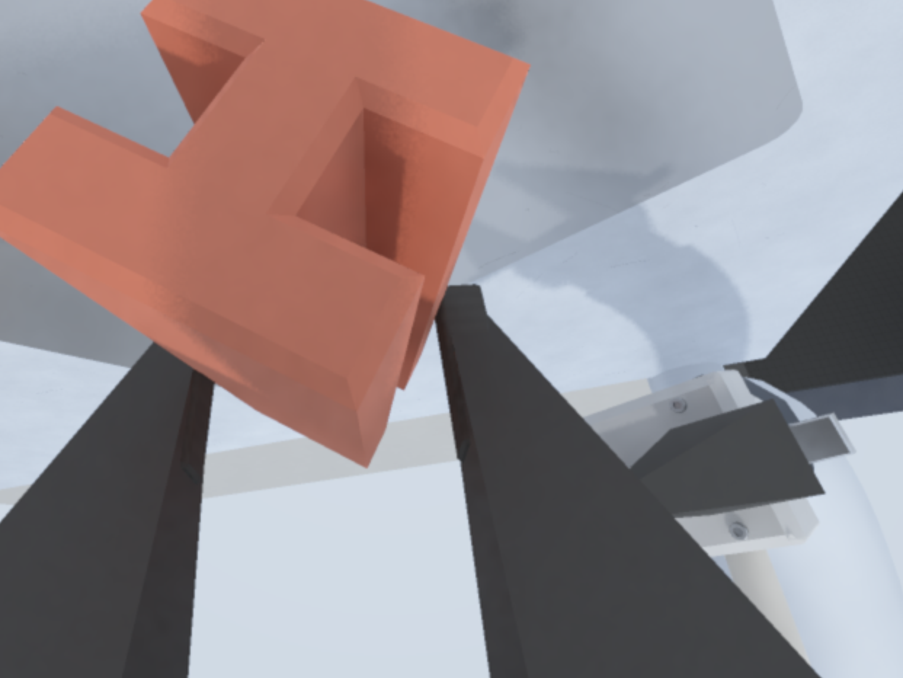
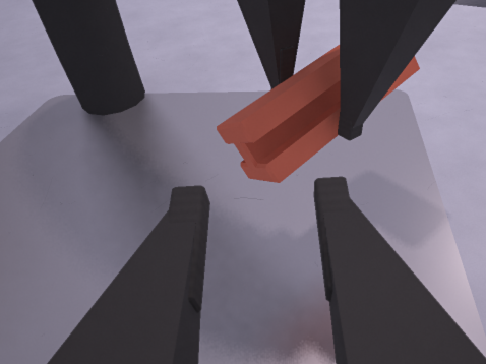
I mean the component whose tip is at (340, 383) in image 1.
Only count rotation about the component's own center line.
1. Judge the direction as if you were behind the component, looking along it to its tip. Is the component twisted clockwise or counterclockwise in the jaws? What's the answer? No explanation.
clockwise

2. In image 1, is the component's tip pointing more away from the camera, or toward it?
away

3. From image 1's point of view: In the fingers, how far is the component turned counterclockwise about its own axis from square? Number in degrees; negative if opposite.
-31

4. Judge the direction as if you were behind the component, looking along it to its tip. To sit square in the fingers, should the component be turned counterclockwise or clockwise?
counterclockwise

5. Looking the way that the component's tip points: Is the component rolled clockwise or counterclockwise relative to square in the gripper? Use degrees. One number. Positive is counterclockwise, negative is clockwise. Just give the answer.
-31
